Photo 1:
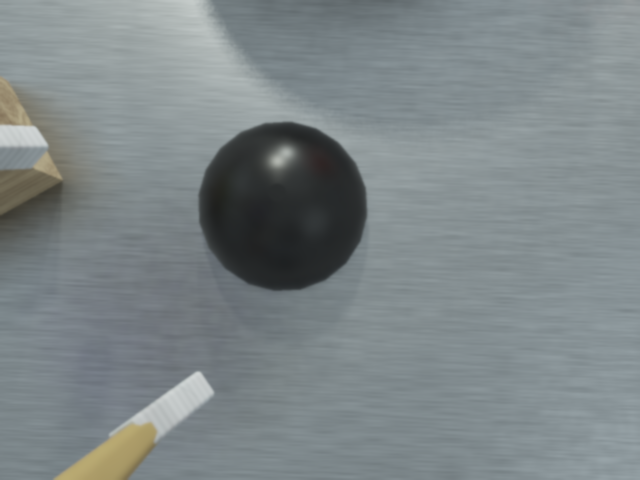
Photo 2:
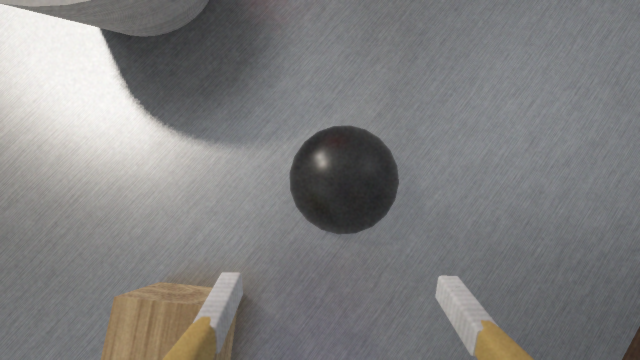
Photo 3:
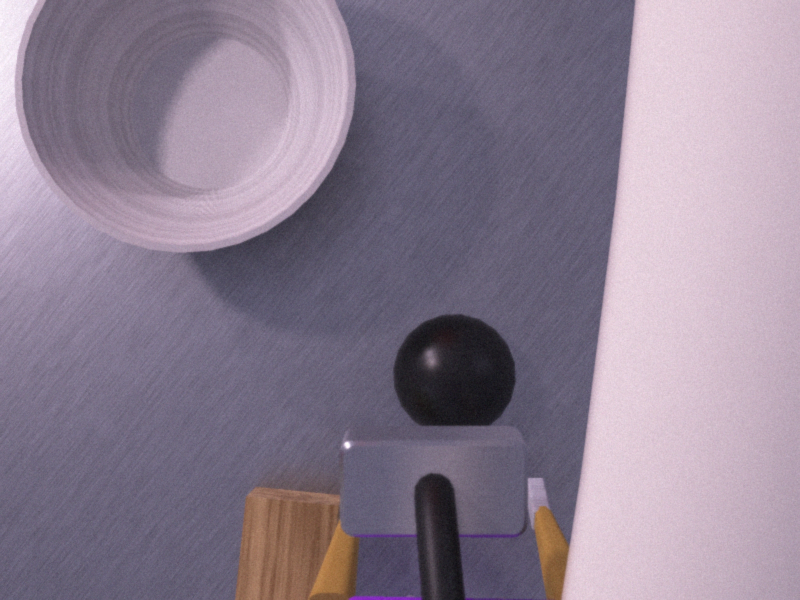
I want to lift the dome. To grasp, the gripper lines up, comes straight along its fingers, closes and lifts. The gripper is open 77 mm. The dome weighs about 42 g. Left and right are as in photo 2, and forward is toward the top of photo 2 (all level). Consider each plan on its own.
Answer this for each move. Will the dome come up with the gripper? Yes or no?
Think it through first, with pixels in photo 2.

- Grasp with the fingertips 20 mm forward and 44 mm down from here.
Open fingertips: (264, 231) and (401, 233)
Their height above the table: 6 mm
Way in: clear.
The fingers overlap it by 5 mm from their tips.
They only catch its edge, so the first finger pushes it aside.
Answer: No

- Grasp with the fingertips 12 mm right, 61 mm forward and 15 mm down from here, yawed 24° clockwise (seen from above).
Open fingertips: (289, 115) and (433, 180)
Their height above the table: 34 mm
Way in: clear.
Between the pads: nothing. They close 2 mm short of it.
Answer: No
